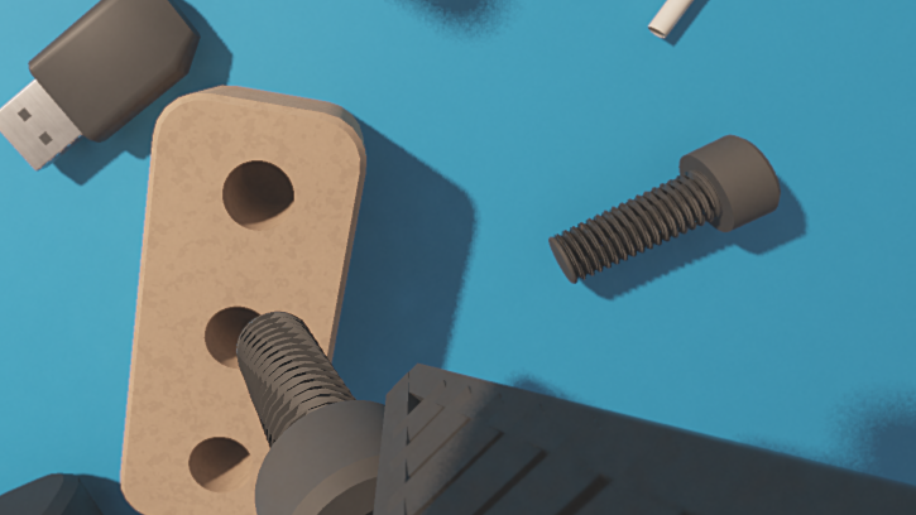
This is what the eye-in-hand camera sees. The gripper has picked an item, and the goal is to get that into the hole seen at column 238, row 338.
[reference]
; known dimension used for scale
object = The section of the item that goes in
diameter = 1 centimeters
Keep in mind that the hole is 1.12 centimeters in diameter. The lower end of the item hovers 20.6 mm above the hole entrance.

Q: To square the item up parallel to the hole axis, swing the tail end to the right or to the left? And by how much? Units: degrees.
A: Left, 18°
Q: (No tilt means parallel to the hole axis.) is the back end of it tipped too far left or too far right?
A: right
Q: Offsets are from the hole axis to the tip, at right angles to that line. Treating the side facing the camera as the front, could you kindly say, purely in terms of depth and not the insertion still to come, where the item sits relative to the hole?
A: In front of it
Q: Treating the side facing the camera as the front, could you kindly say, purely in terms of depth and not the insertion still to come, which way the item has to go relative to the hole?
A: Toward the back
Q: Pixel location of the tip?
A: (273, 345)
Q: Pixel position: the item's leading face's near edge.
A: (283, 311)
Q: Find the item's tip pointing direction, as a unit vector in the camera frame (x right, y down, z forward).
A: [-0.32, -0.23, 0.92]
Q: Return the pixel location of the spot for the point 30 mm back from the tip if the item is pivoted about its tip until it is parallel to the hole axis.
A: (232, 507)
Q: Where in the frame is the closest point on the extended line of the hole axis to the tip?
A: (212, 406)
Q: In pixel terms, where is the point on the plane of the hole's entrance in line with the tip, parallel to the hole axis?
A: (288, 287)
